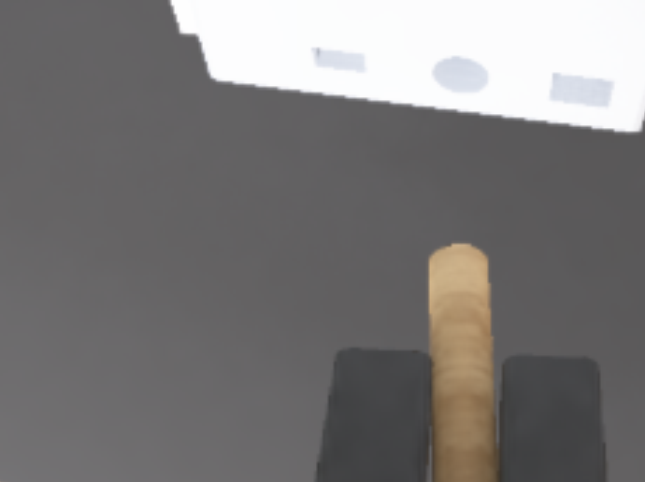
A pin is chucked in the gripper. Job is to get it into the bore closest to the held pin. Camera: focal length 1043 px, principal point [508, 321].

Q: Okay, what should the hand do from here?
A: Swing the pin's rear end 8° left and 9° away from the camera, pivoting on its tip. Shift the pin 3.0 mm left and 2.7 mm towards the camera. Then push it straight in.
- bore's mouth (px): [460, 75]
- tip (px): [458, 255]
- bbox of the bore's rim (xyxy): [432, 56, 489, 94]
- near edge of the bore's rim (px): [463, 57]
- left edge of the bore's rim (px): [431, 71]
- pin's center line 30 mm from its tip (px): [465, 470]
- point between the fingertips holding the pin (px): [467, 376]
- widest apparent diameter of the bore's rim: 58 px
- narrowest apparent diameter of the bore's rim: 37 px
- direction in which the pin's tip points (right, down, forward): [-0.05, -0.84, 0.54]
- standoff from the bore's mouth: 26.2 mm
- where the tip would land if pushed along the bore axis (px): [480, 91]
